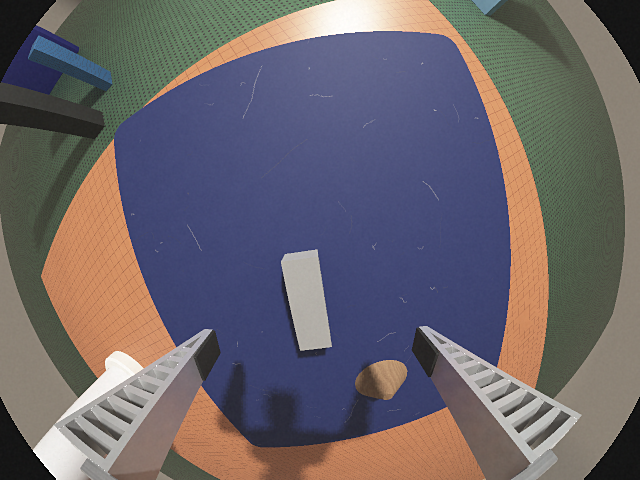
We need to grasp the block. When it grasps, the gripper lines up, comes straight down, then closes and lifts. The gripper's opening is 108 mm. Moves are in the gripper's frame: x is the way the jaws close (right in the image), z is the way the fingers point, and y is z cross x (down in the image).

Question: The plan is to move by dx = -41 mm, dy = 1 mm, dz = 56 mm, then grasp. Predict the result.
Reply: It's held firmly, and lifts cleanly.

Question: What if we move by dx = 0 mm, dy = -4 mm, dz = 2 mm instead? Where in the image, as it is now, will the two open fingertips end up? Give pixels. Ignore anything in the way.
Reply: (218, 334) and (413, 331)

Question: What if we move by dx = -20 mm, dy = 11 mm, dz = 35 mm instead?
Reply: (214, 323) and (365, 326)

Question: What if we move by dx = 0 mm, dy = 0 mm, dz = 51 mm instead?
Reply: (243, 302) and (387, 300)

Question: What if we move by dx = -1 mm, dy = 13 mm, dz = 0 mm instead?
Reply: (220, 359) and (407, 356)

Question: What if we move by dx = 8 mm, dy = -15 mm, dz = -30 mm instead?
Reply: (202, 354) and (460, 343)

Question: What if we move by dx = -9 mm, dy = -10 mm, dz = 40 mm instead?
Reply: (225, 296) and (380, 295)

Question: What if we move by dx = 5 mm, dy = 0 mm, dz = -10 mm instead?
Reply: (221, 353) and (429, 347)

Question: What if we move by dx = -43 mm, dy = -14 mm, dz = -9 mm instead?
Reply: (144, 318) and (339, 334)
